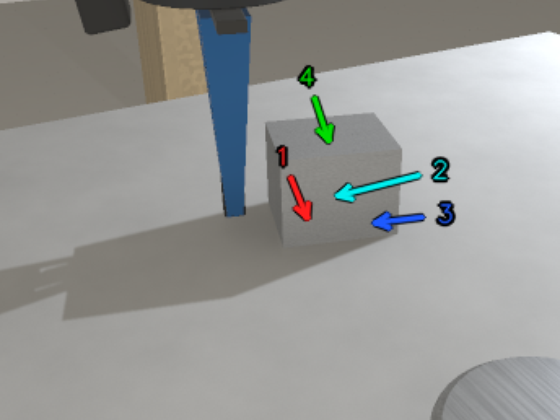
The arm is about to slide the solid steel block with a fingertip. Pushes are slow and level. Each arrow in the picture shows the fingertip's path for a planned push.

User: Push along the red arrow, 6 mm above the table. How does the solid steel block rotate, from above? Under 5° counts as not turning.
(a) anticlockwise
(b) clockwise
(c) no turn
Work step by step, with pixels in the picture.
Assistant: The push goes from [290, 177] to [307, 217].
In the picture, it goes mostly down.
The center of mass is at [330, 177]. Projected to the push's height, it's at [330, 208].
The push's line passes left of the center of mass.
Pushing down, left of the center of mass, turns it counterclockwise.
Answer: a
